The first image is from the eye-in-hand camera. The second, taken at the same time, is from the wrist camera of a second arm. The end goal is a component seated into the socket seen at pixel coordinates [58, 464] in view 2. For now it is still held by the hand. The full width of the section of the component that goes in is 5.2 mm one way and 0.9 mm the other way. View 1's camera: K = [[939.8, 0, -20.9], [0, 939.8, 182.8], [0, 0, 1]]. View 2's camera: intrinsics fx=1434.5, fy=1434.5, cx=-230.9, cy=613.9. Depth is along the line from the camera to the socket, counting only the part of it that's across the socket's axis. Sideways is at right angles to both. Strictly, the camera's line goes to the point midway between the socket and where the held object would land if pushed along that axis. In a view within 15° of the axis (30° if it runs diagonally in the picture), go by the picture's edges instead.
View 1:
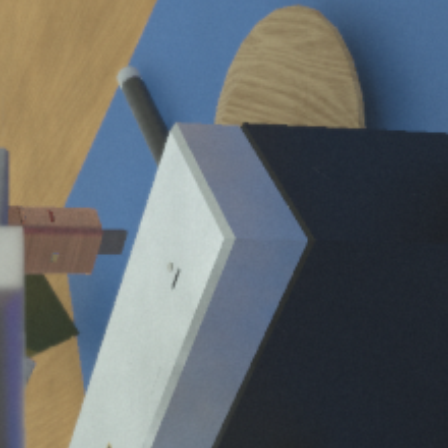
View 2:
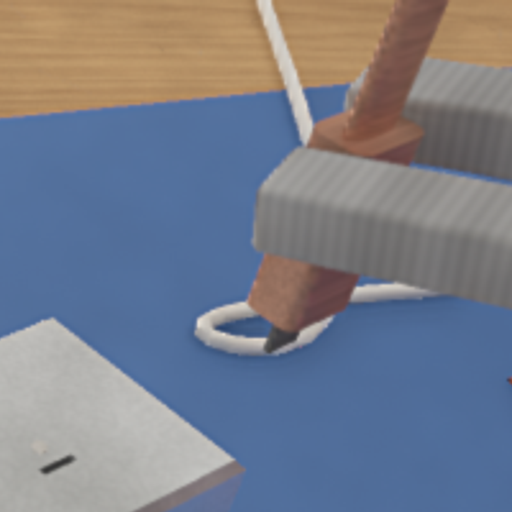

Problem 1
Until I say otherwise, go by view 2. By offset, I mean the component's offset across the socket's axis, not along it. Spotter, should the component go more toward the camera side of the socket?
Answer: Yes
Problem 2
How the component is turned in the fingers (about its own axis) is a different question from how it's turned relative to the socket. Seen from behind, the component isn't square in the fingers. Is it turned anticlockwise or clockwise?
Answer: clockwise
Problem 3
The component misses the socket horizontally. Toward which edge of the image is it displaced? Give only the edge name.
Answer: right
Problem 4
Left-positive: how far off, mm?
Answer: -19.3 mm
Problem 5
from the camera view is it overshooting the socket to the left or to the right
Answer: to the right
